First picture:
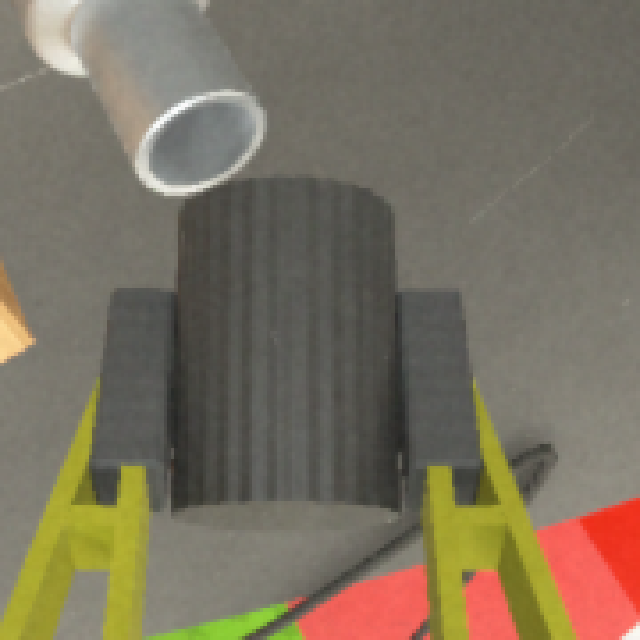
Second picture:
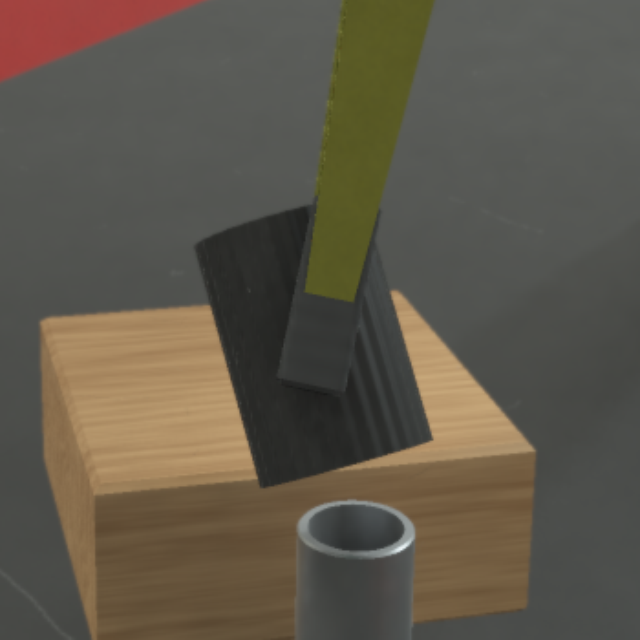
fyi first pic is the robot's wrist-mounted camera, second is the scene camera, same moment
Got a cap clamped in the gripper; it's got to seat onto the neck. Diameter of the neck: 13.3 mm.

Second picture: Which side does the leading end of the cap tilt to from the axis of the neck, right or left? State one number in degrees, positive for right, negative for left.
+17
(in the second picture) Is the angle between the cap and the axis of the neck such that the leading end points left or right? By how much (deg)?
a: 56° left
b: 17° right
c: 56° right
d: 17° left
b
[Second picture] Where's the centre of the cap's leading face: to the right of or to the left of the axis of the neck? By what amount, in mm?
1.2 mm left
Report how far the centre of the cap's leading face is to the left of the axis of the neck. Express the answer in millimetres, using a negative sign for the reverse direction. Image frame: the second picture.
+1.2
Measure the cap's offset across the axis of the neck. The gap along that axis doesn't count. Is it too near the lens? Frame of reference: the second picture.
Yes
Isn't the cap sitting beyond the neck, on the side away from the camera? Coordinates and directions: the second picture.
No
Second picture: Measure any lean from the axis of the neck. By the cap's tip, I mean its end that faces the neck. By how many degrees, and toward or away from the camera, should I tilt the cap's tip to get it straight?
25 degrees, away from the camera.
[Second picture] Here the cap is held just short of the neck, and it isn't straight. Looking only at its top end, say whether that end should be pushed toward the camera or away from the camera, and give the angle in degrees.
Toward the camera, 25°
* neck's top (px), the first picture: (203, 146)
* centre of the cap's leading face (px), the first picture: (286, 216)
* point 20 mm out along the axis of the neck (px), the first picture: (297, 310)
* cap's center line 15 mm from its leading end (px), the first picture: (286, 377)
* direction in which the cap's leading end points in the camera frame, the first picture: [0.00, -0.90, 0.43]
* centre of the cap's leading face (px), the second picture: (346, 464)
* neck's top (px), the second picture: (356, 527)
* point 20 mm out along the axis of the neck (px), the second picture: (360, 362)
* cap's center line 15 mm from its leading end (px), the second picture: (309, 330)
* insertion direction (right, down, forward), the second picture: [0.00, 0.96, 0.29]
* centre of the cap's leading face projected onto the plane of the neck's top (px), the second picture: (344, 544)
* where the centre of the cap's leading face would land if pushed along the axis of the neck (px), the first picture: (241, 141)
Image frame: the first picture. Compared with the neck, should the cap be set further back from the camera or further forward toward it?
Further forward
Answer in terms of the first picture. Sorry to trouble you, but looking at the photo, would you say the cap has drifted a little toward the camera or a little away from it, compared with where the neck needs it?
away
